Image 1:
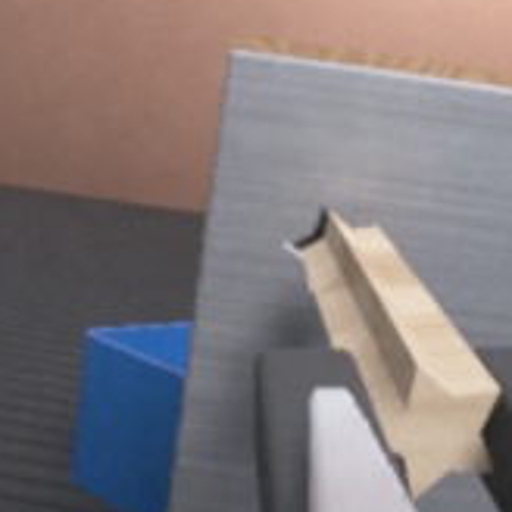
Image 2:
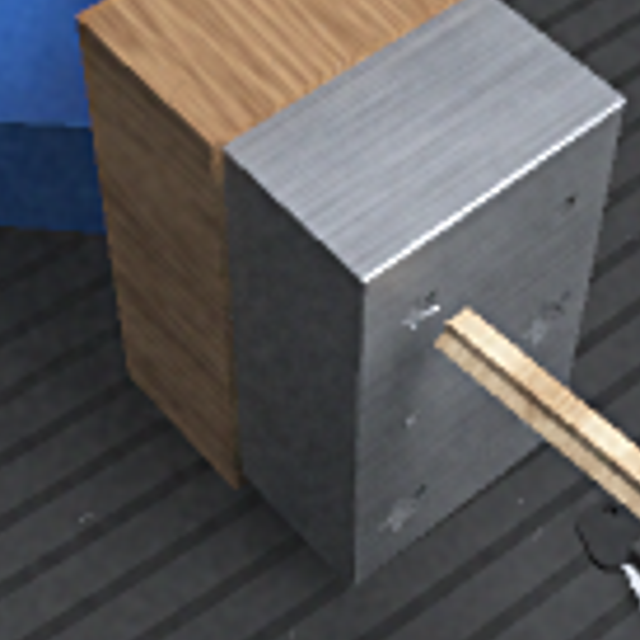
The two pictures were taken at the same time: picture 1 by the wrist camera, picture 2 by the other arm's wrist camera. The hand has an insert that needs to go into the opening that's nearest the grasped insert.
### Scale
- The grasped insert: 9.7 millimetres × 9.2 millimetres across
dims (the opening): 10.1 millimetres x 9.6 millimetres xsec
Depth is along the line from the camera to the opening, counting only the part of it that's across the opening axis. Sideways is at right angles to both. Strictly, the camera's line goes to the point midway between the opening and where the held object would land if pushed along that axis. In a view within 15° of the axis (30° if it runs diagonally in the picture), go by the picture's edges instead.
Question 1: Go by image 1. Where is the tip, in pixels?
(342, 251)
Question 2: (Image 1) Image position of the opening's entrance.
(330, 250)
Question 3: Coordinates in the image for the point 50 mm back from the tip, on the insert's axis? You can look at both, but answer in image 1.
(401, 363)
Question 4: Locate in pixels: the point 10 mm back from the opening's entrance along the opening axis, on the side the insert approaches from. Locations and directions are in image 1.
(332, 263)
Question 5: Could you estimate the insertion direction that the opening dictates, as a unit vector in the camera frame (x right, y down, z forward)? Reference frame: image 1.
[0.06, -0.12, 0.99]
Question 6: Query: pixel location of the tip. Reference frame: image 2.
(452, 327)
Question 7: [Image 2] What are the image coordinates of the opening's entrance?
(421, 309)
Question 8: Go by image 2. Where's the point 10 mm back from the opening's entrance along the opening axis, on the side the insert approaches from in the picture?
(455, 341)
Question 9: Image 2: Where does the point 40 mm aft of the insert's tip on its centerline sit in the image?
(602, 453)
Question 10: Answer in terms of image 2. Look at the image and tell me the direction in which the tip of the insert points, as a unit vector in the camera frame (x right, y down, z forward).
[-0.69, -0.56, 0.47]
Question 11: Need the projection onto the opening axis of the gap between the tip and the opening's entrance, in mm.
7.9 mm
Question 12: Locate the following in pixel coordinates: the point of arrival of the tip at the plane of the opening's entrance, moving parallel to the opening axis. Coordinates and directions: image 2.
(426, 303)
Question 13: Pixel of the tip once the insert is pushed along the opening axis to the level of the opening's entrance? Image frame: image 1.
(340, 241)
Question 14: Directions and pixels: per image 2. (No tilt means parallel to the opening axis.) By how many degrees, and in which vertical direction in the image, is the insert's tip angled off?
2.8° down
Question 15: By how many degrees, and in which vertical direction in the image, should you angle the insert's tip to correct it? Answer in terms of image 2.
2.8° up
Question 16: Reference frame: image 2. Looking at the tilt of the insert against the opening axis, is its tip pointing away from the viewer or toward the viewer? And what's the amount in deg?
toward, 2.7 deg
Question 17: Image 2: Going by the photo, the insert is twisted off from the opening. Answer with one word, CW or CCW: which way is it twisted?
CCW
